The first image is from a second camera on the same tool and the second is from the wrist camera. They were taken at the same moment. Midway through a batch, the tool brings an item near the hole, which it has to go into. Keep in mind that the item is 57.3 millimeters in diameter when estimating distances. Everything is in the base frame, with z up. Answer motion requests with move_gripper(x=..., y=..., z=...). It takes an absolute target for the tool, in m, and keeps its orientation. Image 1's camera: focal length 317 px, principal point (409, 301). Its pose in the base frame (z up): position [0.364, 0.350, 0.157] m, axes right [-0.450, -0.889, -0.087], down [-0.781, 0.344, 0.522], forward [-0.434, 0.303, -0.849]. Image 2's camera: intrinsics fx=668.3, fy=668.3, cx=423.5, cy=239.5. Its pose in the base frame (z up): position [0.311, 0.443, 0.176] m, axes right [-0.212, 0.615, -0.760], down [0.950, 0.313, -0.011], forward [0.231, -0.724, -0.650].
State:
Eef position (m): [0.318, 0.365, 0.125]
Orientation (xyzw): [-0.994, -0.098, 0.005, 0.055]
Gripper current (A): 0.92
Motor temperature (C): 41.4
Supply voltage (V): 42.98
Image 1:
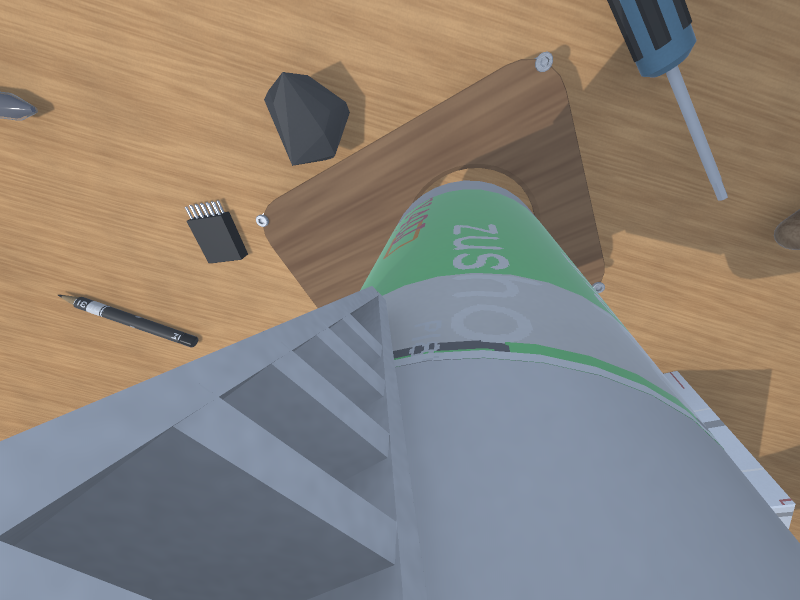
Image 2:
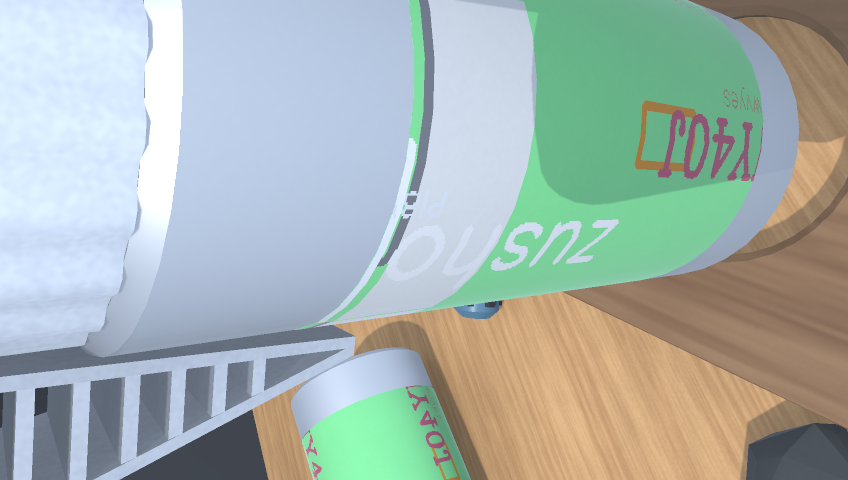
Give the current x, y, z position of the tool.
[0.318, 0.365, 0.125]
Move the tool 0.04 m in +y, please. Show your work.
Now at [0.318, 0.365, 0.125]
Move by [0.000, 0.040, 0.000]
x: 0.318 + 0.000 = 0.318
y: 0.365 + 0.040 = 0.405
z: 0.125 + 0.000 = 0.125
Answer: move_gripper(x=0.318, y=0.405, z=0.125)
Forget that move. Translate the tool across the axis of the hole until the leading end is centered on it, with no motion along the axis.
move_gripper(x=0.313, y=0.361, z=0.125)
